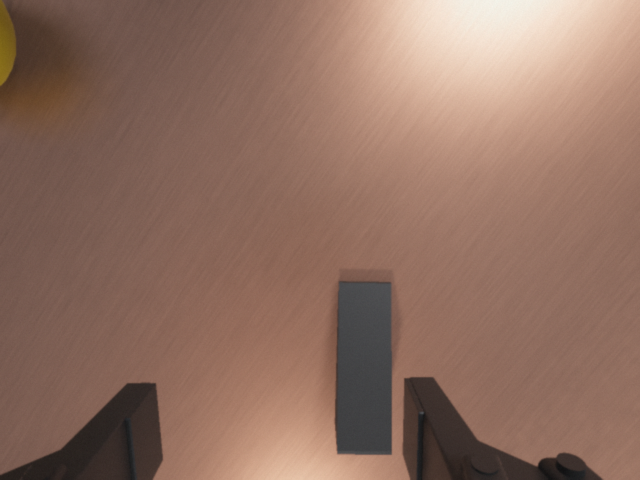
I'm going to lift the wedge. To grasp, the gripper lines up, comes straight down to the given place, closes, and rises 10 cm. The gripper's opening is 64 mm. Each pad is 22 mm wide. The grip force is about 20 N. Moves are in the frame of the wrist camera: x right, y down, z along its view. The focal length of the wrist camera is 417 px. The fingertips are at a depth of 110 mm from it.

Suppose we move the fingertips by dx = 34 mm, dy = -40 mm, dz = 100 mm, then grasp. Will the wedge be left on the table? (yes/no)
yes
